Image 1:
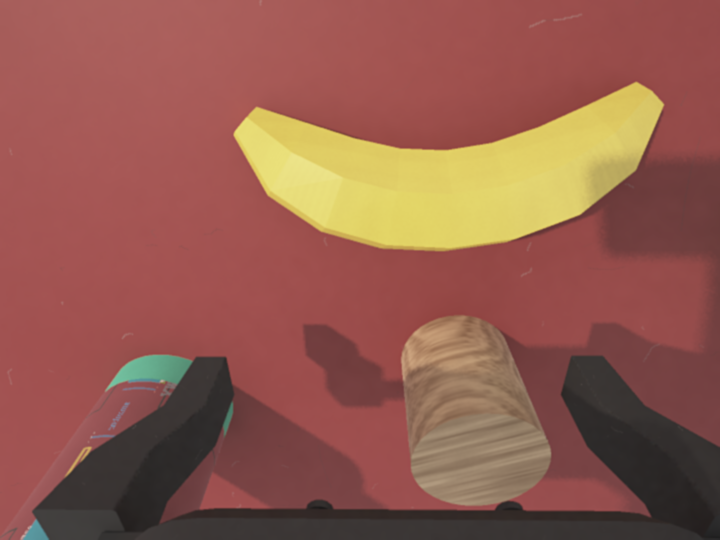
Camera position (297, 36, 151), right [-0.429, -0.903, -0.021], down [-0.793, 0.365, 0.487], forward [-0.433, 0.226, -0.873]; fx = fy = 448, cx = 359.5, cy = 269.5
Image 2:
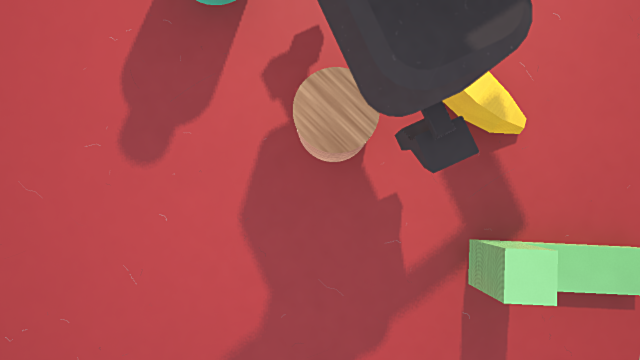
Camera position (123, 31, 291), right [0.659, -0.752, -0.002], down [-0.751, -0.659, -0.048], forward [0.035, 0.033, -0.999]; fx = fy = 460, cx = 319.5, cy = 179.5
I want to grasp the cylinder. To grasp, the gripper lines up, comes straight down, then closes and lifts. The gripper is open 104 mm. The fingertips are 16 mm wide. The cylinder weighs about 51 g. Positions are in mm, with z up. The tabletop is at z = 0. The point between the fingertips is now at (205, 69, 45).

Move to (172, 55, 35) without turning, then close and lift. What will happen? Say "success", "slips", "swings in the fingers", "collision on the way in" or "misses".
success

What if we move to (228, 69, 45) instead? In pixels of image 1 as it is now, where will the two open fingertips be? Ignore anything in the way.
(186, 321) and (546, 320)
